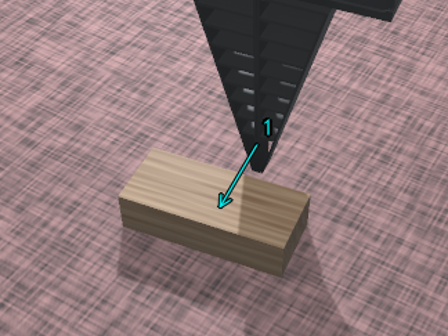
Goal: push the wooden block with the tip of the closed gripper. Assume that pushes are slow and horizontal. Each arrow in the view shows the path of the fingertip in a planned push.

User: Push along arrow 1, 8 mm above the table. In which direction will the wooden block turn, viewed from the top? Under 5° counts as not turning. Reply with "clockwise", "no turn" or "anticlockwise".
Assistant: no turn
